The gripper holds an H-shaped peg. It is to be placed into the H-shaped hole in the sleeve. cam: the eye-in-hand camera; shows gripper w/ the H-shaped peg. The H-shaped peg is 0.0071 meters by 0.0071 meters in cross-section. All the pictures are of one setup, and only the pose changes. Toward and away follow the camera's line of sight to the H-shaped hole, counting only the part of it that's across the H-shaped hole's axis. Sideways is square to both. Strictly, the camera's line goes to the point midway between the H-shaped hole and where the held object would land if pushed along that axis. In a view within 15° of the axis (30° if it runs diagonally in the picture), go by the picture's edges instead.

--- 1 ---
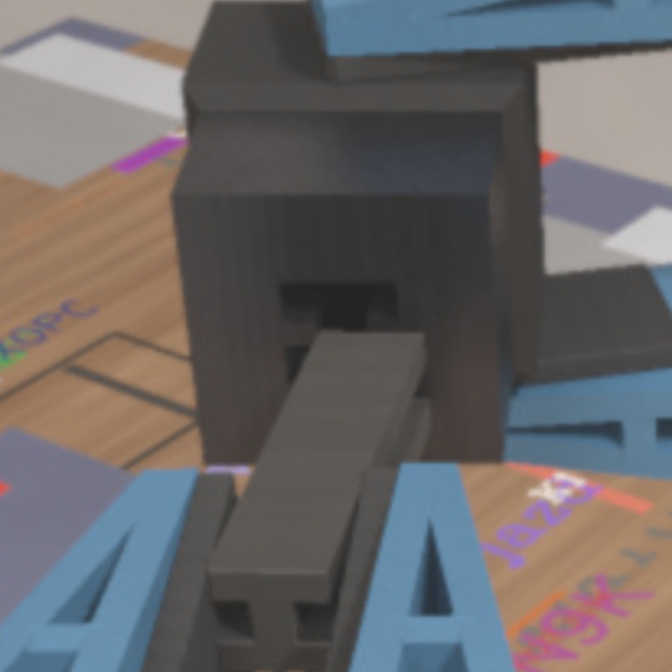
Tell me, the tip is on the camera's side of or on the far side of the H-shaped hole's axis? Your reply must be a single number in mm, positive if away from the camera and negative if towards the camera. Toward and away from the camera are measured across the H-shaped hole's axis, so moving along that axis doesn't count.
2
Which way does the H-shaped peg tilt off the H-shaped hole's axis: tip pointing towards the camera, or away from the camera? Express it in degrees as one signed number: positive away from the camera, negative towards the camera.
2.1
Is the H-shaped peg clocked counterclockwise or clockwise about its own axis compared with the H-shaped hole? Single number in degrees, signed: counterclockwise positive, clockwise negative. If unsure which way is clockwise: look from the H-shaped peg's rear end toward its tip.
1.4
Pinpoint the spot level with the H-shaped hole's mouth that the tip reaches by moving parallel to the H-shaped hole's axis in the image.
(377, 373)
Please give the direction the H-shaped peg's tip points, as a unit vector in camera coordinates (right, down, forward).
[0.07, -0.50, 0.86]

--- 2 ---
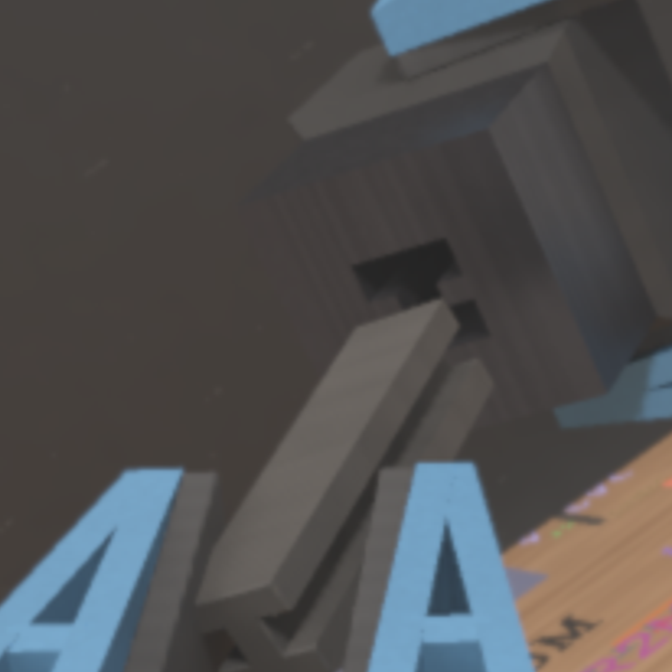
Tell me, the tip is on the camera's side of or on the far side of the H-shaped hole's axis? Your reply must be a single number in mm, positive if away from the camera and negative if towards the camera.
-3
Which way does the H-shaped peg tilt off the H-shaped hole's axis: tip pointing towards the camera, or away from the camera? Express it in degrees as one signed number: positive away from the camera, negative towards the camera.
-4.0
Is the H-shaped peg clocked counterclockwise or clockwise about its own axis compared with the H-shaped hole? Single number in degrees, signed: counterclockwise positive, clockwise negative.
3.0
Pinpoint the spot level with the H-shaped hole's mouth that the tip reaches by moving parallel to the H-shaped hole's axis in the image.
(472, 296)
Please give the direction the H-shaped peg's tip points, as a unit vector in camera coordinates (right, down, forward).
[0.23, -0.58, 0.78]

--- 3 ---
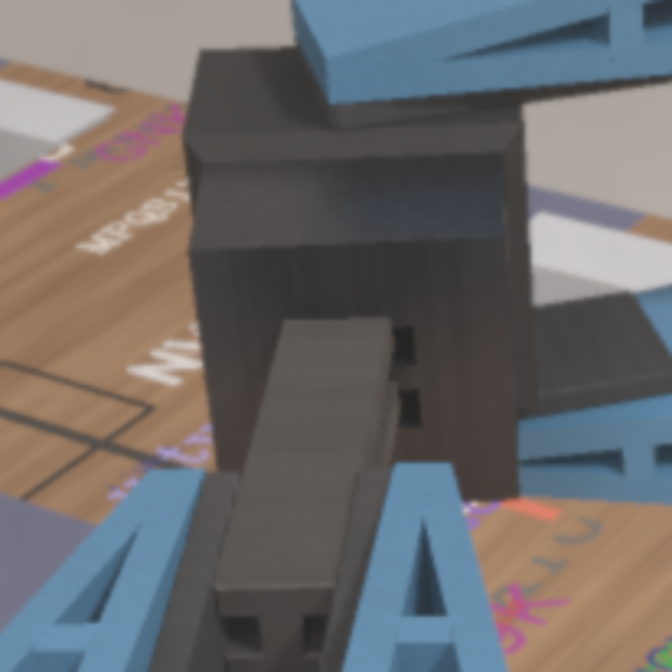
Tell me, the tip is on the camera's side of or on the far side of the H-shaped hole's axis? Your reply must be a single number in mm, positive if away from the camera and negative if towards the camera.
-1
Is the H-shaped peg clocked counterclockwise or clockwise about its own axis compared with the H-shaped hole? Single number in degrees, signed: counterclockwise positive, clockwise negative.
0.9
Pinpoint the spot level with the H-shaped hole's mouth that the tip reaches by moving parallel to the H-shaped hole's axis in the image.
(343, 360)
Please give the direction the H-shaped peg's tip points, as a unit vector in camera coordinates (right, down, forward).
[-0.01, -0.55, 0.83]

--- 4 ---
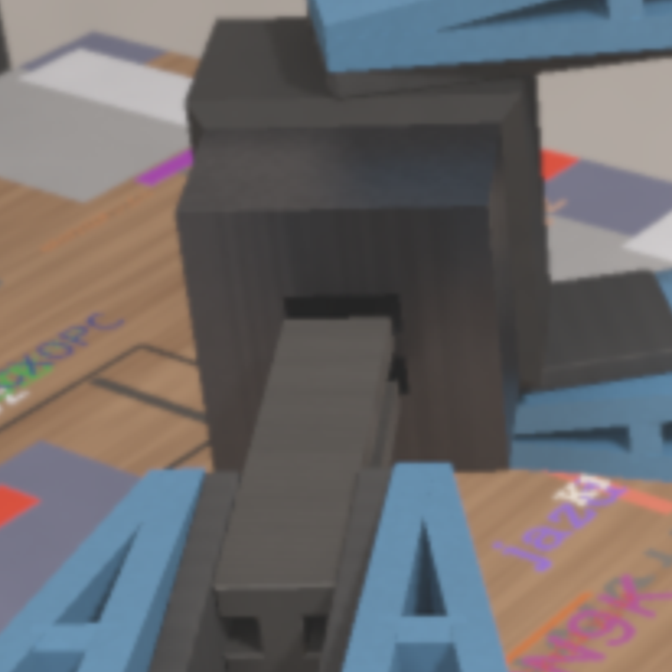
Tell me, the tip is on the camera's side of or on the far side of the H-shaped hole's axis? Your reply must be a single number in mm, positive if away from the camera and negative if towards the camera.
0
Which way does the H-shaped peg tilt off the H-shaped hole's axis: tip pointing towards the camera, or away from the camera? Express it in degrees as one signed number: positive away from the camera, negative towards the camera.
0.0
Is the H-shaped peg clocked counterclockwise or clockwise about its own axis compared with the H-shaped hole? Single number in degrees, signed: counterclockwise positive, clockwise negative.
0.0
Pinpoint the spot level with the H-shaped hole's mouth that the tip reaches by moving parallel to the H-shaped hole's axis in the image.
(346, 346)
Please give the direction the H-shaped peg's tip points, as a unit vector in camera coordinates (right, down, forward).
[-0.01, -0.55, 0.83]

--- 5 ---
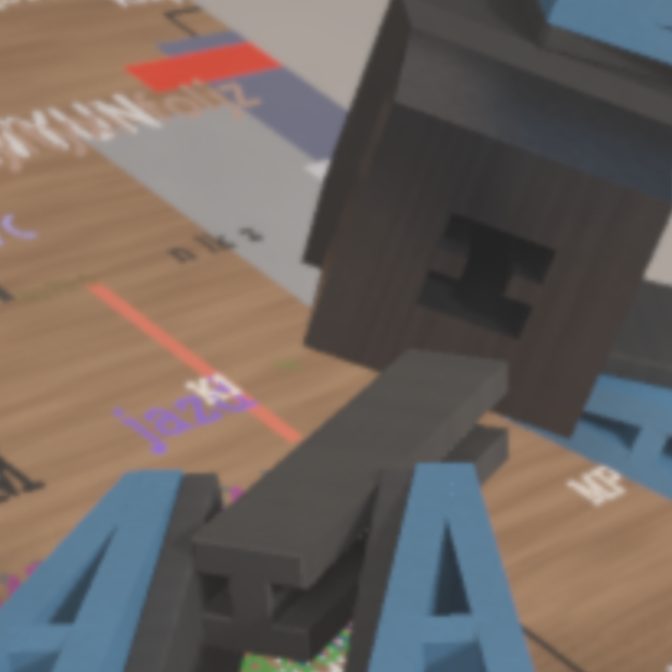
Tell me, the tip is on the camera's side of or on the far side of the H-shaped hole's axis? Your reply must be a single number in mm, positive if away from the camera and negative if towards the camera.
3
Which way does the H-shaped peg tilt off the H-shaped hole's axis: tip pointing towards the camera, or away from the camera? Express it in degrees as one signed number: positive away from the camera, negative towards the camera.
4.9
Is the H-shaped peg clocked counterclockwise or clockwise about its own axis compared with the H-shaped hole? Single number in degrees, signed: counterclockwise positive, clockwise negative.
23.2
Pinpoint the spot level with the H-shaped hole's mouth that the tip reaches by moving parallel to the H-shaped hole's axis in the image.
(473, 312)
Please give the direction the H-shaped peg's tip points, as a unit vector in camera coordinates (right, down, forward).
[0.30, -0.41, 0.86]

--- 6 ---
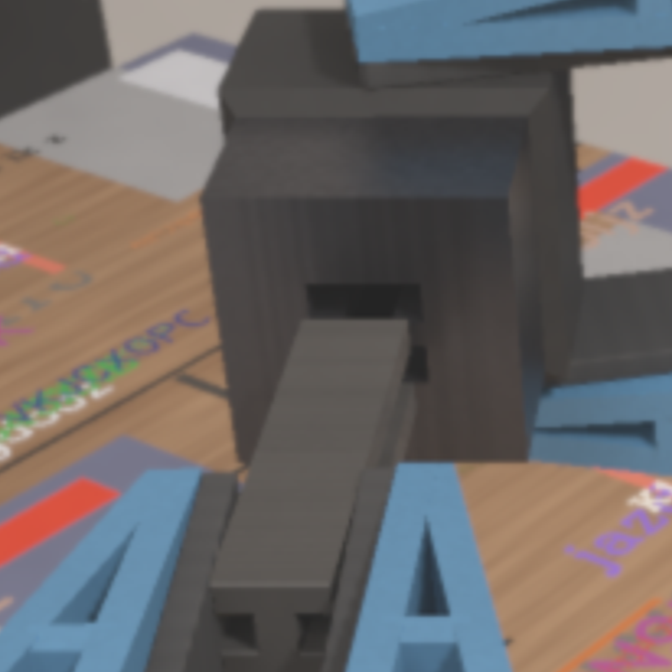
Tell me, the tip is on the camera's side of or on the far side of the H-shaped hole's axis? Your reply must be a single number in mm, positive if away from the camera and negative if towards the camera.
0
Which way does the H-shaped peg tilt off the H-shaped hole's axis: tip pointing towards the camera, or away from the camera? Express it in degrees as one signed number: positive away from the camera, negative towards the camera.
0.0
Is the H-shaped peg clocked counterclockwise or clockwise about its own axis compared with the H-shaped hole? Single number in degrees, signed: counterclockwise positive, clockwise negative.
0.0
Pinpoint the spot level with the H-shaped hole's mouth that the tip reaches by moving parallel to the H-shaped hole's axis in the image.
(369, 334)
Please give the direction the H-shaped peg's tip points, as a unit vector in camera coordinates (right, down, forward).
[0.04, -0.55, 0.84]

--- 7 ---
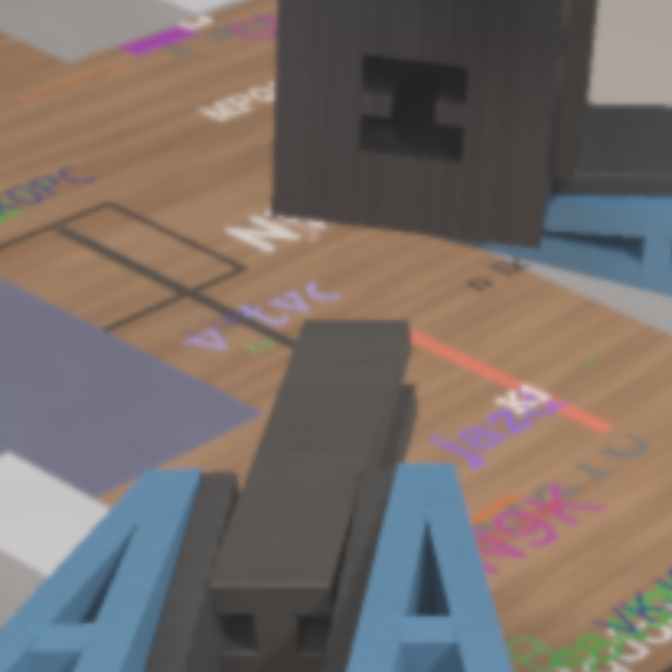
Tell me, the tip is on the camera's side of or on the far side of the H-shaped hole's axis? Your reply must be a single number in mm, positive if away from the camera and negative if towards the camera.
6
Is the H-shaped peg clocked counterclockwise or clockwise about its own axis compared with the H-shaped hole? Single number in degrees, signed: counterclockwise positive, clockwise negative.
8.1
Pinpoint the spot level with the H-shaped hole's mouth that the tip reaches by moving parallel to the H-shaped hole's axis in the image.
(416, 184)
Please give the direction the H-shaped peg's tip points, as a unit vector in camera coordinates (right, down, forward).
[0.04, -0.55, 0.84]

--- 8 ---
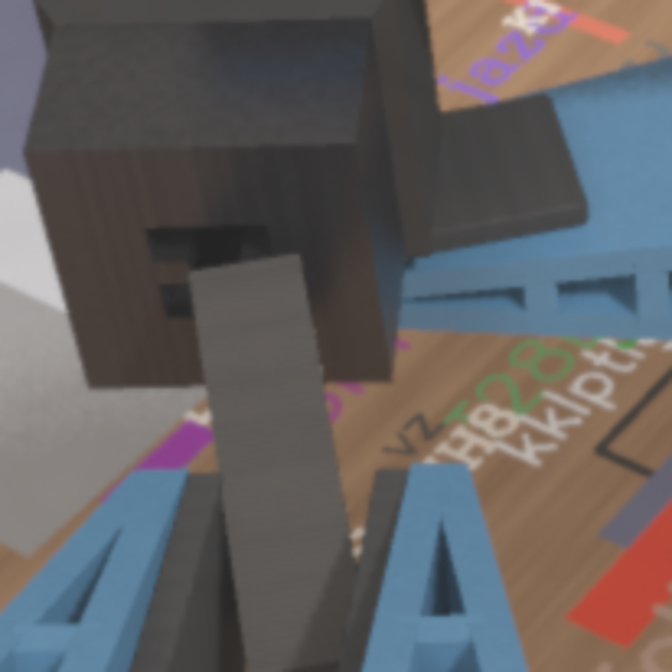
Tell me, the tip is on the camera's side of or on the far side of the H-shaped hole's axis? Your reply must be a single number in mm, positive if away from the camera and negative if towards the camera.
0
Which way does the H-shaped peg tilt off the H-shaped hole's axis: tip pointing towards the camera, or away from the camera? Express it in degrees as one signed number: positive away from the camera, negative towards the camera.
-3.7
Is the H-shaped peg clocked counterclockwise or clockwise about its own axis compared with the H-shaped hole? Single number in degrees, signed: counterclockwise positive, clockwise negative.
-0.3
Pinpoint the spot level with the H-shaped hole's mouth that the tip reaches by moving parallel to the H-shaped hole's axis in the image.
(253, 283)
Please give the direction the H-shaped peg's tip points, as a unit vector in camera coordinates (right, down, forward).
[-0.22, -0.80, 0.56]
